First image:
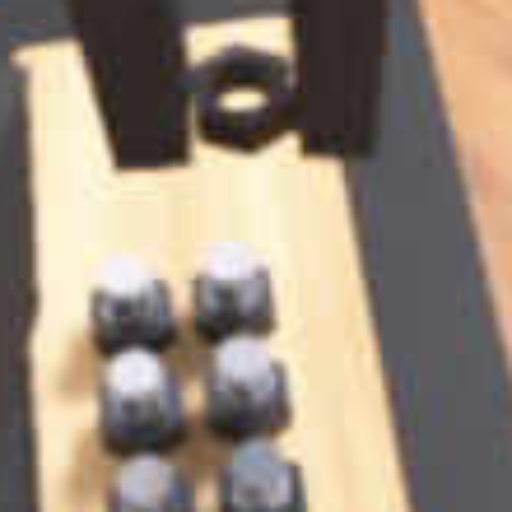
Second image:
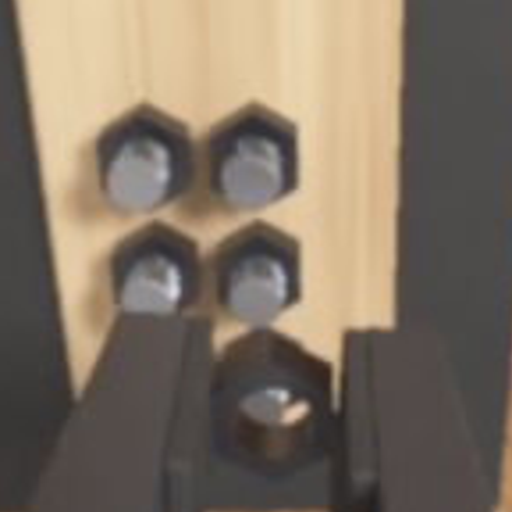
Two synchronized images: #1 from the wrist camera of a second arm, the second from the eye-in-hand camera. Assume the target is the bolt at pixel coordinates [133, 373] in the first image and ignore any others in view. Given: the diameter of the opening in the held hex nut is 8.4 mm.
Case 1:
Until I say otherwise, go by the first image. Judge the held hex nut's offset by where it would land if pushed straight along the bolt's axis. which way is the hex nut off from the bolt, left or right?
right
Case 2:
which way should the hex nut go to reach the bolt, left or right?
left
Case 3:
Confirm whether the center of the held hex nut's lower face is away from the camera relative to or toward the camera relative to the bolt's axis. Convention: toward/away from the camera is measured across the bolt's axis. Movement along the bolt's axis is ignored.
away
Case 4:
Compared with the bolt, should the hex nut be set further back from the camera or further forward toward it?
Further forward
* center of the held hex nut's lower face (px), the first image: (244, 117)
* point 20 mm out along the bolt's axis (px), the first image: (116, 293)
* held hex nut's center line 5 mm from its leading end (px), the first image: (241, 91)
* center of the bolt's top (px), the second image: (147, 306)
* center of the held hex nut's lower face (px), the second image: (274, 391)
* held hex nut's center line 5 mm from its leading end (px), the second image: (273, 416)
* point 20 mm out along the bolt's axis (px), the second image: (127, 375)
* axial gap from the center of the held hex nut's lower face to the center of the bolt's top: 41 mm
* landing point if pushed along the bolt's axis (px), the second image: (283, 240)
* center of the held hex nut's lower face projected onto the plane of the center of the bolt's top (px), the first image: (262, 298)
